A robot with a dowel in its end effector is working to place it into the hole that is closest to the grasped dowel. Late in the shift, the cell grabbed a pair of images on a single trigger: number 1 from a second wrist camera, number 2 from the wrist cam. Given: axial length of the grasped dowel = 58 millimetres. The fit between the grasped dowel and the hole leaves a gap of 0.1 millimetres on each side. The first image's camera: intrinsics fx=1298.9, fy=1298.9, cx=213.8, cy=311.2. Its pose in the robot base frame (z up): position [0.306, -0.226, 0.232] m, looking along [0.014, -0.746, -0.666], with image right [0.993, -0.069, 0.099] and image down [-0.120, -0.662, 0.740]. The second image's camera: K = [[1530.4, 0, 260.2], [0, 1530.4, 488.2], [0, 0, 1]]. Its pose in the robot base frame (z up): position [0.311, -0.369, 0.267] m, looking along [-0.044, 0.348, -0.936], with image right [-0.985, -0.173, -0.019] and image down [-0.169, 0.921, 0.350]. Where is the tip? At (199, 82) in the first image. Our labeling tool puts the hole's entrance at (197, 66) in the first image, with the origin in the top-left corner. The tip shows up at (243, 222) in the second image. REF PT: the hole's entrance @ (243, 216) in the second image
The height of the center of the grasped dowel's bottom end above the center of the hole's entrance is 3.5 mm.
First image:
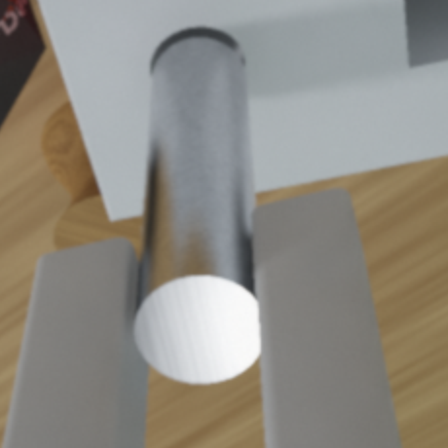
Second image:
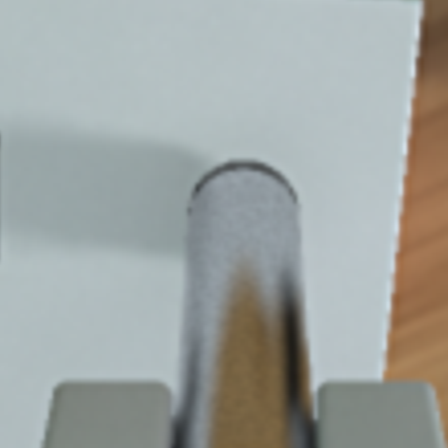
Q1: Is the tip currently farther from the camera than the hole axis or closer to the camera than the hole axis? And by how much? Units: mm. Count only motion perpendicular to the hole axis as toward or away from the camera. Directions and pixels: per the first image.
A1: 0.0 mm
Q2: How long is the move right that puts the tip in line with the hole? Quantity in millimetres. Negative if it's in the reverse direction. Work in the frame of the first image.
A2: 0.1
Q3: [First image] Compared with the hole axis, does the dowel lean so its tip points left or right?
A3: Right
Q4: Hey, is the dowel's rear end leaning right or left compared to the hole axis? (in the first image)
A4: Left
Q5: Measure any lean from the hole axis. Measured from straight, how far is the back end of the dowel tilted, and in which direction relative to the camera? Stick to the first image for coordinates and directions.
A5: 13.8°, toward the camera
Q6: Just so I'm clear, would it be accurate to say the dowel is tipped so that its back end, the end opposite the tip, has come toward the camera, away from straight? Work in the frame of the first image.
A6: Yes
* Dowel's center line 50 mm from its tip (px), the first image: (199, 288)
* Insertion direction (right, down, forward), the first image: [-0.10, -0.74, 0.67]
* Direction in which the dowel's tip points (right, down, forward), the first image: [-0.01, -0.57, 0.82]
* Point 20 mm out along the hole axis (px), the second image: (238, 252)
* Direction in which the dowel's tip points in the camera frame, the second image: [-0.01, -0.57, 0.82]
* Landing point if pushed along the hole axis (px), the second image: (244, 216)
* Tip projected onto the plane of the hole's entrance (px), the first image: (197, 66)
